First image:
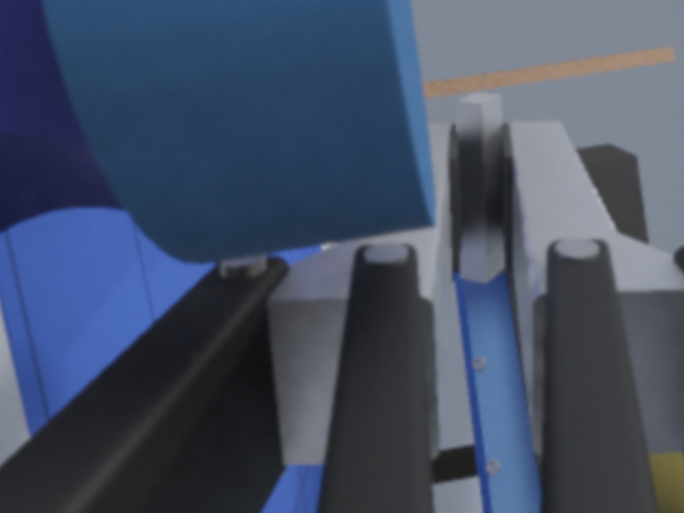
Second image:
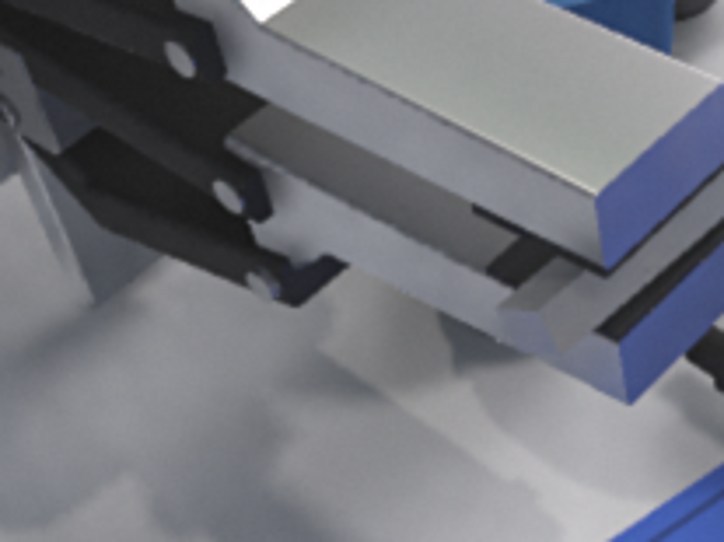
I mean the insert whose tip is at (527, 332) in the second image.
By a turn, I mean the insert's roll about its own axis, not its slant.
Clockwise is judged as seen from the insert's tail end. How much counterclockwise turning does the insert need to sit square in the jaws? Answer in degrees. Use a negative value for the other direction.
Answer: 28
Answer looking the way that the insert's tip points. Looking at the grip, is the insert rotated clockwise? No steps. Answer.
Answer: yes
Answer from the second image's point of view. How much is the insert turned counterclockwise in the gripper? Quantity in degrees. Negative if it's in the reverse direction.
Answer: 28
